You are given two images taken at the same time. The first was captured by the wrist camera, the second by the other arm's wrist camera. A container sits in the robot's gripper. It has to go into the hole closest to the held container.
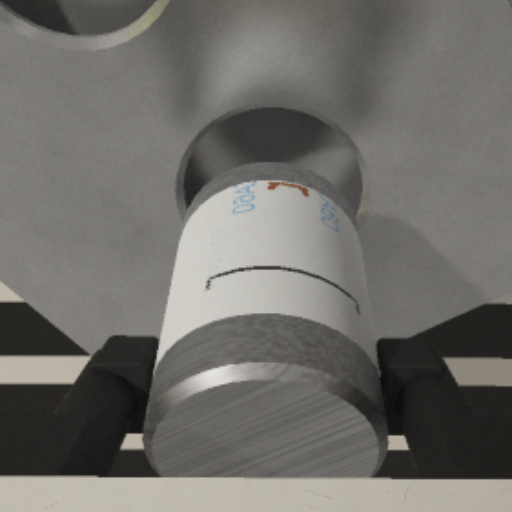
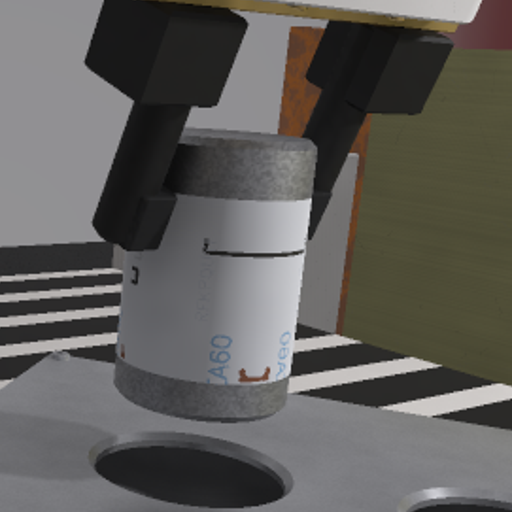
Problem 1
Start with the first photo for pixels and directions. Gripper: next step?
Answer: It's lined up and straight, so push it straight in.
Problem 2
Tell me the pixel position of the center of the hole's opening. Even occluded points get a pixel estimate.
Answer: (273, 200)
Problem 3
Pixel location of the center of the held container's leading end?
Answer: (270, 239)
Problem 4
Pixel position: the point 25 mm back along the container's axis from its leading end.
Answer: (269, 300)
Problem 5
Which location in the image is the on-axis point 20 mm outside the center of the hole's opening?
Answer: (272, 240)
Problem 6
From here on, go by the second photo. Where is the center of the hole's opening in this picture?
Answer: (189, 466)
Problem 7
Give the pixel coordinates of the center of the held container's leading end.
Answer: (198, 396)
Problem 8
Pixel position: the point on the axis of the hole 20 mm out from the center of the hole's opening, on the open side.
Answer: (196, 396)
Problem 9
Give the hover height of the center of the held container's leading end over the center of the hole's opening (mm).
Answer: 20
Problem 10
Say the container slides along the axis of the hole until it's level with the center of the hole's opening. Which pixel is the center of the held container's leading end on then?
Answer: (190, 466)
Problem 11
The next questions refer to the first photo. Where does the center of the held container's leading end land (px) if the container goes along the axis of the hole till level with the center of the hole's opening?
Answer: (271, 199)
